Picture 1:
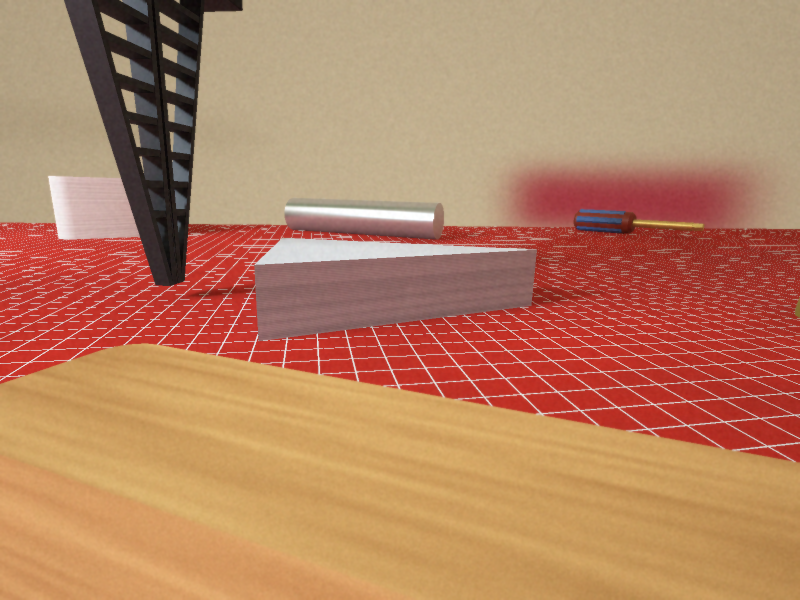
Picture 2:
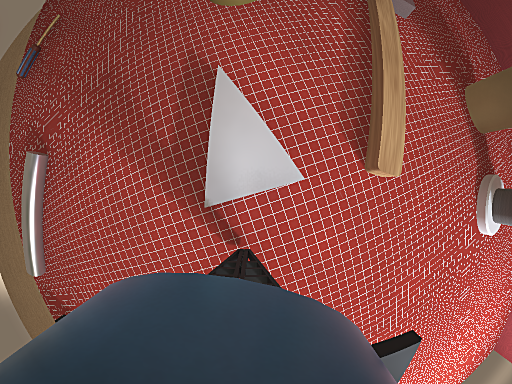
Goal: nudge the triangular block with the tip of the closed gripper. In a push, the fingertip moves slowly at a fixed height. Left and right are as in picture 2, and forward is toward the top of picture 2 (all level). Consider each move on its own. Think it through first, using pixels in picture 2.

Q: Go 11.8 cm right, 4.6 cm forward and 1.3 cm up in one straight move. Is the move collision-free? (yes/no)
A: Path of the gripper's tip: (244, 252) to (389, 195)
Height above the table: 0.6 cm to 1.9 cm
Nothing is in the way.
Answer: yes

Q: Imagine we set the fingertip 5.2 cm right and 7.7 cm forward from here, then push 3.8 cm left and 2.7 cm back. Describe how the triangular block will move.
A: Center of mass: (242, 148)
Path: (311, 154) to (261, 189)
Looking along the push, its line passes 3.3 cm left of the center of mass.
Pushing on the left turns it clockwise.
Answer: It slides, and turns clockwise by about 35° (seen from above).

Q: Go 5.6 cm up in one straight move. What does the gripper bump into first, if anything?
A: Path of the gripper's tip: (244, 252) to (238, 286)
Height above the table: 0.6 cm to 6.2 cm
Nothing is in the way.
Answer: Nothing
